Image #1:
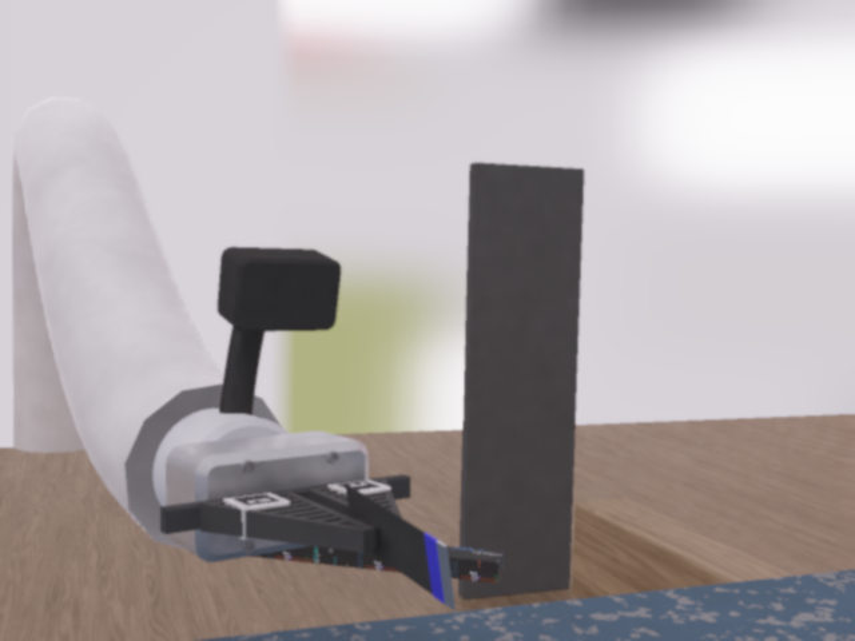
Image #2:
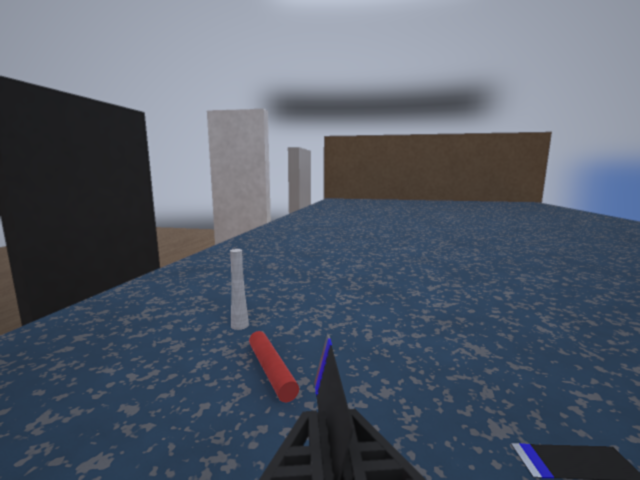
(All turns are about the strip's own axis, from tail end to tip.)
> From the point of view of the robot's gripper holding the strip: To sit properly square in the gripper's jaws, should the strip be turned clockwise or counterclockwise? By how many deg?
Counterclockwise, 15 deg

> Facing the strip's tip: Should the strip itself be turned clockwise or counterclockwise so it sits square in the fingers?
Clockwise

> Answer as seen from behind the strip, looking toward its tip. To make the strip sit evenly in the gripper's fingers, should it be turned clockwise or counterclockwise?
Counterclockwise

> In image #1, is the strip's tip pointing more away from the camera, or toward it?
Toward
